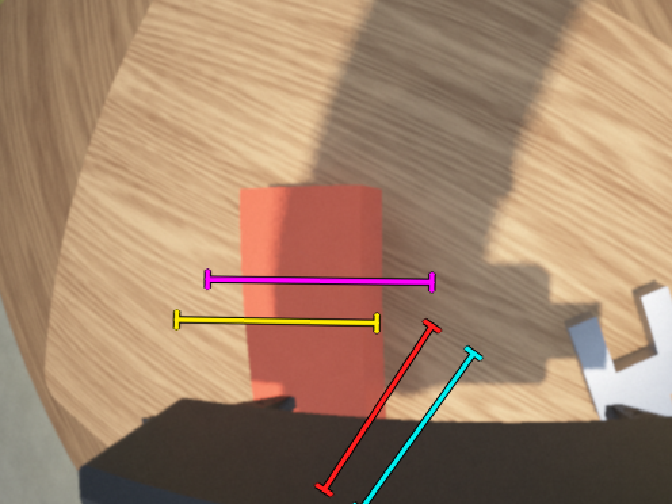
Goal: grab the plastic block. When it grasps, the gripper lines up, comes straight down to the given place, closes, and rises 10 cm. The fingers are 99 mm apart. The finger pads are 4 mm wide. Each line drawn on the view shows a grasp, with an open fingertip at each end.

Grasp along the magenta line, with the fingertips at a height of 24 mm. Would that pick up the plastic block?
Yes
